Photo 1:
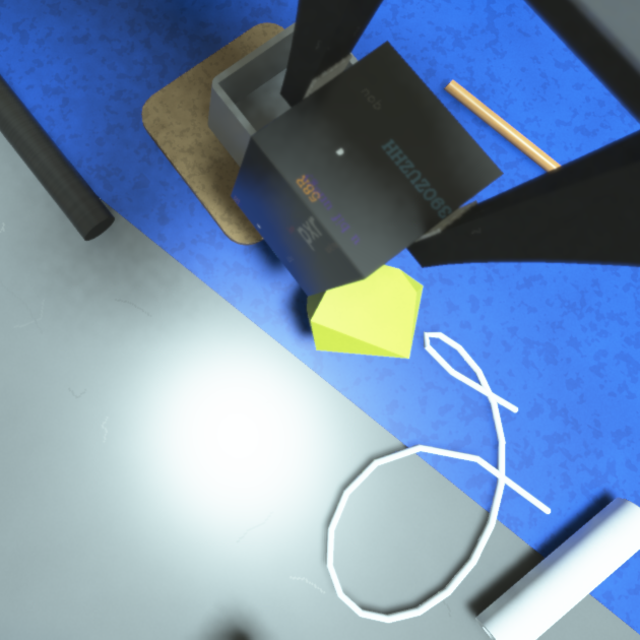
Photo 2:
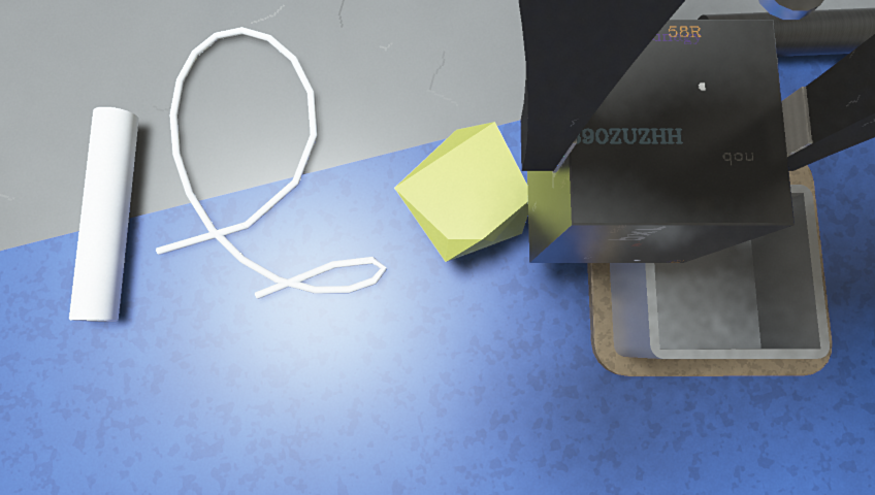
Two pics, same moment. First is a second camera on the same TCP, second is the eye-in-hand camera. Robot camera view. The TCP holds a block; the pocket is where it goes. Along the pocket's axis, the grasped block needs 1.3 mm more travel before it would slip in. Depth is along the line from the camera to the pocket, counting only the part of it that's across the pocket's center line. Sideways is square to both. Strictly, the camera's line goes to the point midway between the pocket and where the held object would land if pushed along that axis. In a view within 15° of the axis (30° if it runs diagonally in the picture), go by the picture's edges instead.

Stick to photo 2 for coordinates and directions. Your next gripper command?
Move the block 34.2 mm toward the bottom of the picture and 20.4 mm to the far side. Then push it straight in.
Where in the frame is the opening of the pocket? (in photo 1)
(303, 95)
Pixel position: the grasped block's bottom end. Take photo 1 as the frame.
(317, 209)
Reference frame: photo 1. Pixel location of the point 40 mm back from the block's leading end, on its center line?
(362, 167)
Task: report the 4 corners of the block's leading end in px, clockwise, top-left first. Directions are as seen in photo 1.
(230, 196), (326, 127), (405, 222), (307, 296)
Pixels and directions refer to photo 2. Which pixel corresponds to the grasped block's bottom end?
(602, 189)
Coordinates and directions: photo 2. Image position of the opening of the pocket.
(733, 269)
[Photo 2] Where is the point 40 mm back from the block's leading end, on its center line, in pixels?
(658, 135)
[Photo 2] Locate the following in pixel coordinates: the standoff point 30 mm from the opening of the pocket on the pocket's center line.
(804, 251)
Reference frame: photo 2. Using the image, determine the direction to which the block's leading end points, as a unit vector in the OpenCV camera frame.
[0.00, 0.17, 0.99]
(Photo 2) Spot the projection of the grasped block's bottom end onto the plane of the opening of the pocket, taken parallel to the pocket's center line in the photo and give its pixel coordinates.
(601, 190)
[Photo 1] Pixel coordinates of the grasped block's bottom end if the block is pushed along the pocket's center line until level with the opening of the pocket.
(316, 210)
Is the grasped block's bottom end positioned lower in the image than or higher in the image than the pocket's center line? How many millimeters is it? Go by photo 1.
Lower, 39.8 mm
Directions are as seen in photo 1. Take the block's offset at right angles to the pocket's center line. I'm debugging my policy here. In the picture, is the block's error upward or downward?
Downward
